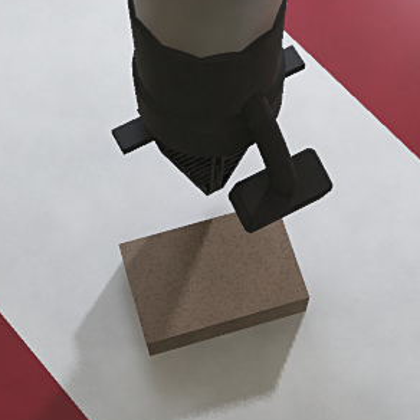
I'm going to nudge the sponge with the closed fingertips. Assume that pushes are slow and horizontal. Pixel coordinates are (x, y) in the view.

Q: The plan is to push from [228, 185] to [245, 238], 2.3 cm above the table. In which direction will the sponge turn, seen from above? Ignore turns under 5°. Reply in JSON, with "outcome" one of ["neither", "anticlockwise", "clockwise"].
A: {"outcome": "clockwise"}
